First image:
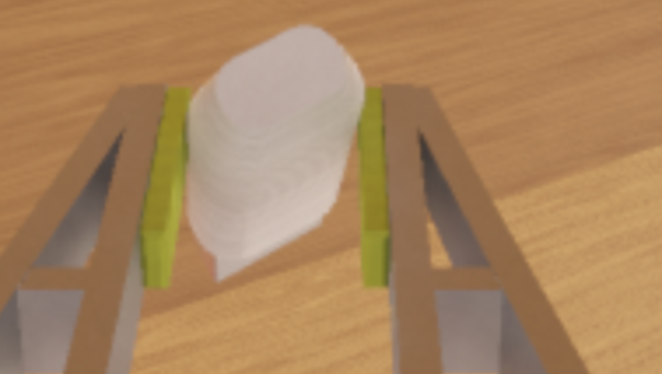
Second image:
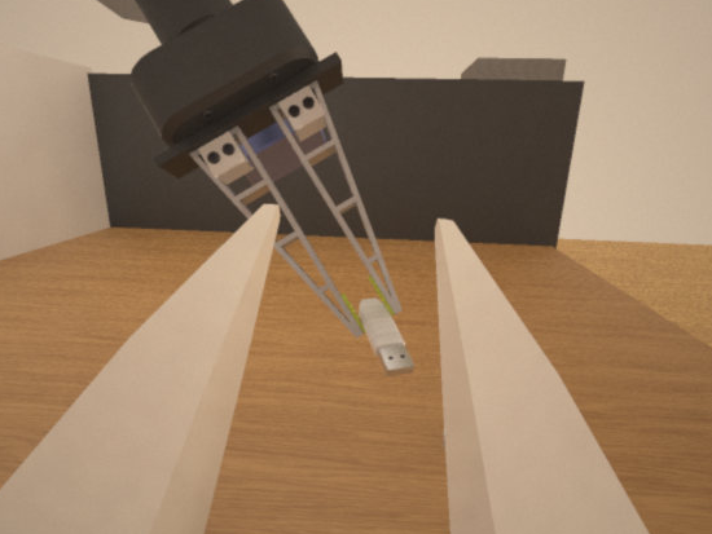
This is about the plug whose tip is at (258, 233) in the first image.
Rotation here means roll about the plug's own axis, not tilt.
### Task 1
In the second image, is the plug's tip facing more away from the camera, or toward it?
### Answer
Toward

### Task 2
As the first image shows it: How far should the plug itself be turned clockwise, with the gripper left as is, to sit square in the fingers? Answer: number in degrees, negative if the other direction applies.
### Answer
30.5

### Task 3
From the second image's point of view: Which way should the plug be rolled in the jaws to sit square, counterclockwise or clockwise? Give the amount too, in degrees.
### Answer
Counterclockwise, 30.5°

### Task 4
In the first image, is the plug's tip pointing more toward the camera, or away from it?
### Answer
Away
